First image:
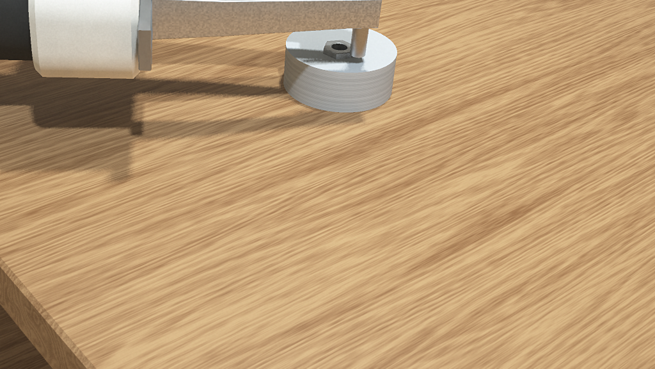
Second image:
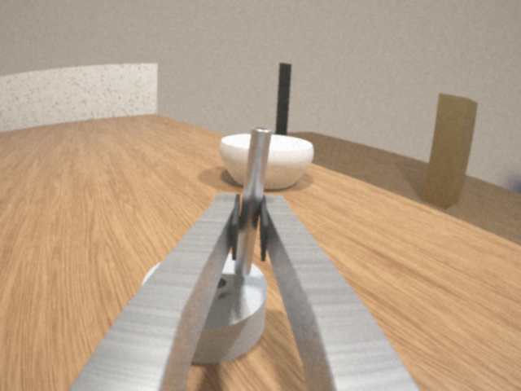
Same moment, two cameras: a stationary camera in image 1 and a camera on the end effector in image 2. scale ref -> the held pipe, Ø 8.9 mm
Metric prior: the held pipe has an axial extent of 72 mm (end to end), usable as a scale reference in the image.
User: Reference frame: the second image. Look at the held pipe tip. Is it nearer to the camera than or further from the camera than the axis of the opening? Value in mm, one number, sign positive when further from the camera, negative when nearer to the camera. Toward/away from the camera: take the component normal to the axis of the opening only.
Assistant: 7.4

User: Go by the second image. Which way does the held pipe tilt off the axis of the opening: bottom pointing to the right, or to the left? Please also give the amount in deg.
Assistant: left, 5°

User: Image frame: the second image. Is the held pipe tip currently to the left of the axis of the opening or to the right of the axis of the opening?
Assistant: right

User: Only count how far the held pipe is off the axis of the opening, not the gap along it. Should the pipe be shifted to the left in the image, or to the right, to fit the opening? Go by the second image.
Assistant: It should be shifted to the left.
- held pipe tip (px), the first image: (357, 53)
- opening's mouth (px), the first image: (339, 46)
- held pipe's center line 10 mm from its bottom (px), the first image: (359, 37)
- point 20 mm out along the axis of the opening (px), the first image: (342, 13)
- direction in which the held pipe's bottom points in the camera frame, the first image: [-0.09, 0.77, 0.63]
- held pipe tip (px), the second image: (242, 270)
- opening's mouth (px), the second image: (216, 282)
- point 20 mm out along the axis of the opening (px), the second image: (215, 247)
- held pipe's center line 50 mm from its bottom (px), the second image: (255, 177)
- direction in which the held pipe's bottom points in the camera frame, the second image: [-0.14, 0.93, 0.33]
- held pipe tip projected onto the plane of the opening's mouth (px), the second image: (242, 273)
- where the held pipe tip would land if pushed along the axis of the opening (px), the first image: (357, 56)

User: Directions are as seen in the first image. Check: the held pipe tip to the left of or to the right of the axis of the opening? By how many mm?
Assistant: right, 10.5 mm
